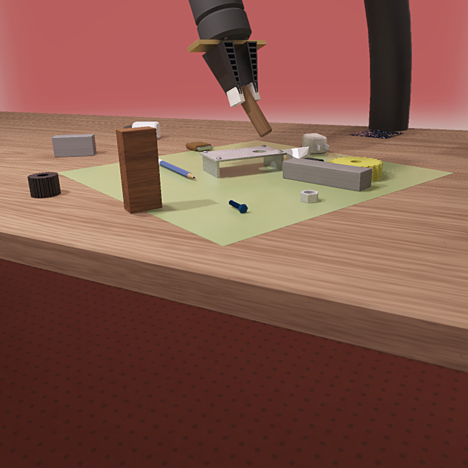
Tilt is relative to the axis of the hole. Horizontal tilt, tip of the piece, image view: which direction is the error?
Right
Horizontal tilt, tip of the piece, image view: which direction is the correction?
Left
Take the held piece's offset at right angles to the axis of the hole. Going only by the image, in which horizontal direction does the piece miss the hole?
Rightward
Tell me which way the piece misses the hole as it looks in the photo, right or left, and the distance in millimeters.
Right, 9.2 millimeters
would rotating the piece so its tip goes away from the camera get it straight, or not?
yes
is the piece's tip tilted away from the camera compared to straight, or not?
no
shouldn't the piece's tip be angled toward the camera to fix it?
no
